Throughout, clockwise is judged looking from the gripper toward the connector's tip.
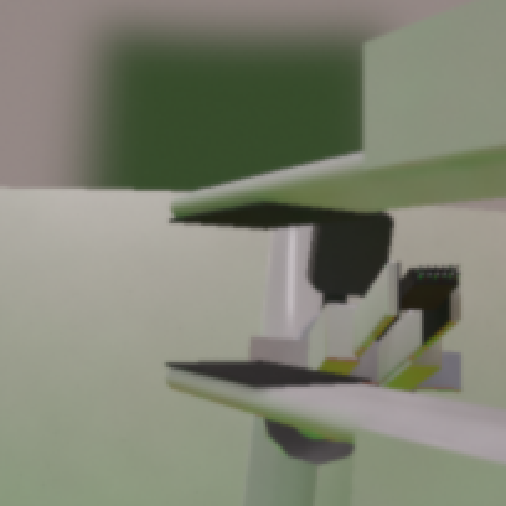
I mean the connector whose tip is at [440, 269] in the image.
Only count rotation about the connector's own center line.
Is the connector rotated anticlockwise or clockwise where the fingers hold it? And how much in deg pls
Clockwise, 7 deg
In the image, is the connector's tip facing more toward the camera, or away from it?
Toward
